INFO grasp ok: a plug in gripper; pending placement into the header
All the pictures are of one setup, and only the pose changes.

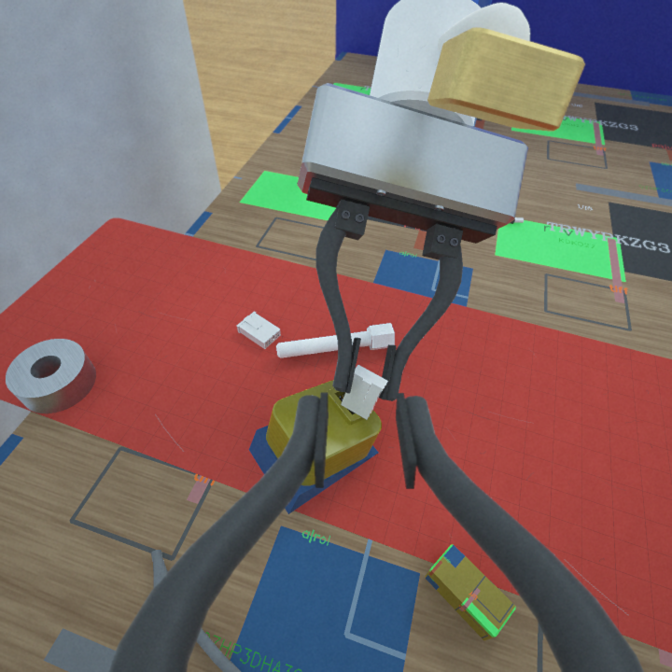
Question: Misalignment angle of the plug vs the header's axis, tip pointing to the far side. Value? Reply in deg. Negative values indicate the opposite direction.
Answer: -0.2
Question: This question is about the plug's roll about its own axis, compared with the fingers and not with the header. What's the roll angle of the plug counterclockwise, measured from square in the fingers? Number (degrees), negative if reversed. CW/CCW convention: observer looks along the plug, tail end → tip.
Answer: -26.7
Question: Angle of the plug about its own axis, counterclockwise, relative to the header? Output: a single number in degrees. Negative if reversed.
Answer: 26.2
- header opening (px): (348, 401)
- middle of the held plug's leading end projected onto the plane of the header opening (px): (356, 408)
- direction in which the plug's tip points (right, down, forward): [-0.25, 0.74, 0.62]

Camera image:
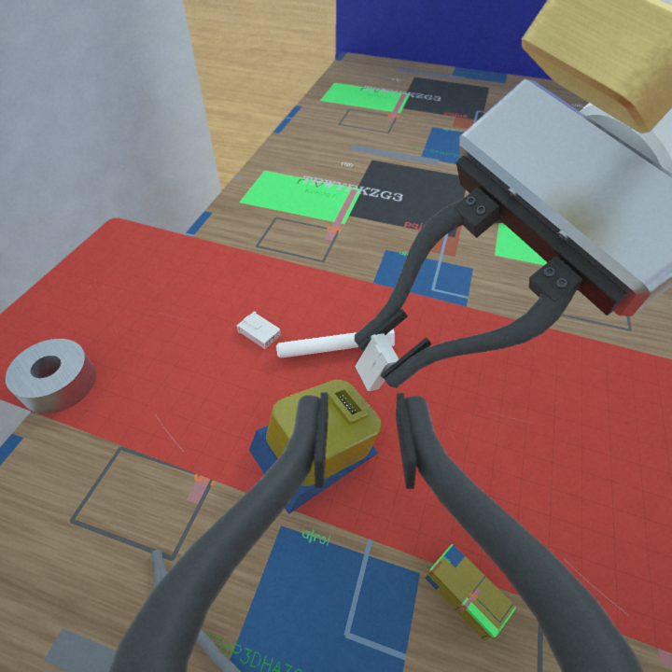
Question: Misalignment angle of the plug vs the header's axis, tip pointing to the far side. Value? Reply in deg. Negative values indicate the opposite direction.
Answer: 5.4
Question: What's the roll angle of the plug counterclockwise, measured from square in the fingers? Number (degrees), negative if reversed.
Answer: -11.0
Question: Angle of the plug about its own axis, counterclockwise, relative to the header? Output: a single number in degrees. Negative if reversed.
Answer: -10.3
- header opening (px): (348, 401)
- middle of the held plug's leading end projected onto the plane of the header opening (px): (356, 401)
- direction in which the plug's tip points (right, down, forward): [-0.32, 0.64, 0.70]

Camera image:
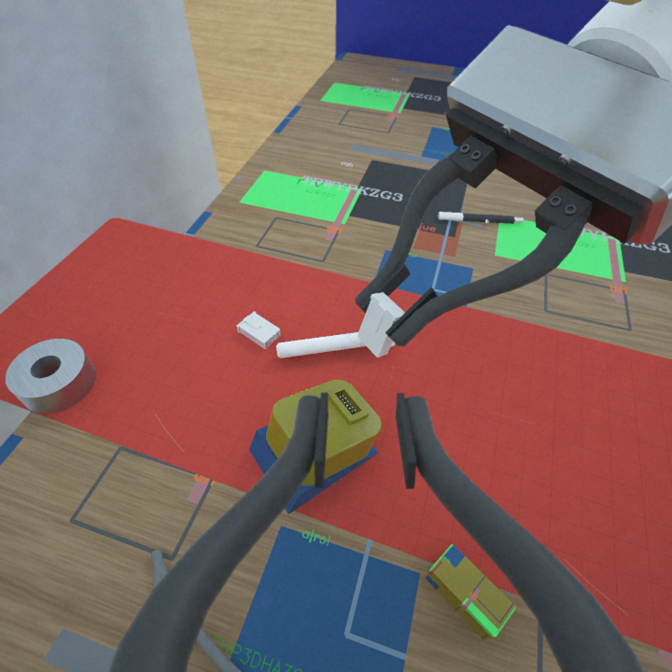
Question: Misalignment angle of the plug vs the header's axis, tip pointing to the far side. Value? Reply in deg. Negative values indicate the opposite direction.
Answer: 0.0
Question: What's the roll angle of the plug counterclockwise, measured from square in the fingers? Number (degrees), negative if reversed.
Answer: 0.0
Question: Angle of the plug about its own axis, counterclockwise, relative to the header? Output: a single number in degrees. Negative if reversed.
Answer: 0.0
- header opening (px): (348, 401)
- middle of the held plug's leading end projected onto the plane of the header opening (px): (348, 401)
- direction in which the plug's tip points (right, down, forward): [-0.25, 0.74, 0.63]

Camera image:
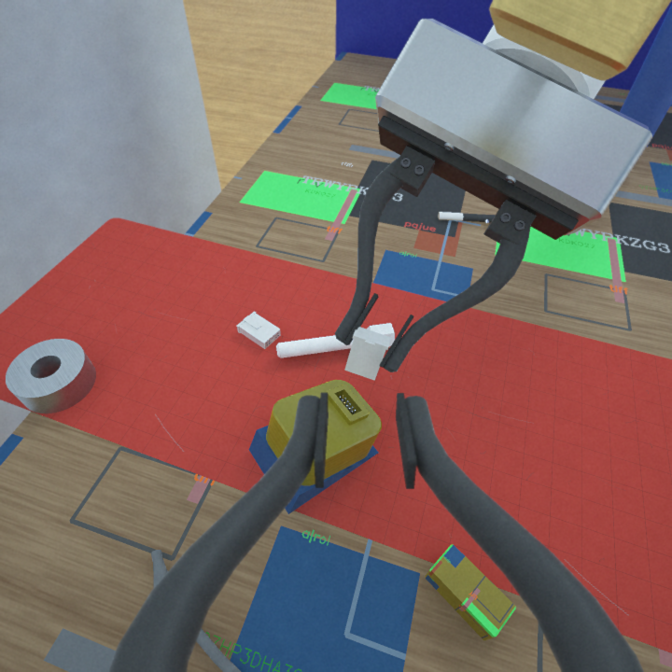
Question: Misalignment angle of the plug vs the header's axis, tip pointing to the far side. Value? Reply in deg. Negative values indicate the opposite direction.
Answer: 6.0
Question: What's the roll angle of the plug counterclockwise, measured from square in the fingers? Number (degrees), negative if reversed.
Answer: 10.5
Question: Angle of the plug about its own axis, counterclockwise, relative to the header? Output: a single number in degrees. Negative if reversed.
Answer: 37.7
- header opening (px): (348, 401)
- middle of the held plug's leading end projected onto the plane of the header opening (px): (348, 401)
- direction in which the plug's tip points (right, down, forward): [-0.17, 0.69, 0.70]

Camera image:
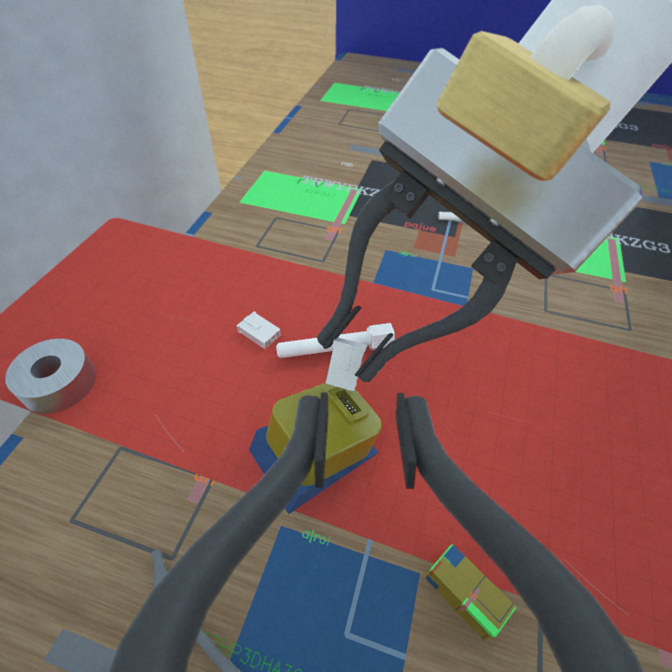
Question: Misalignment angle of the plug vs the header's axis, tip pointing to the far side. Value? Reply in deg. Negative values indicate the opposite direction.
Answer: -20.5
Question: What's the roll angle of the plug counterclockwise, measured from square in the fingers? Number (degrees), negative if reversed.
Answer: 10.7
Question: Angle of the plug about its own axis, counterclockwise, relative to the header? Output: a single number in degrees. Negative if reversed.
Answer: 36.9
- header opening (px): (348, 401)
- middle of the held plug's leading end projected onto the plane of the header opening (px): (338, 390)
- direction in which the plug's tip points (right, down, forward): [-0.21, 0.93, 0.30]
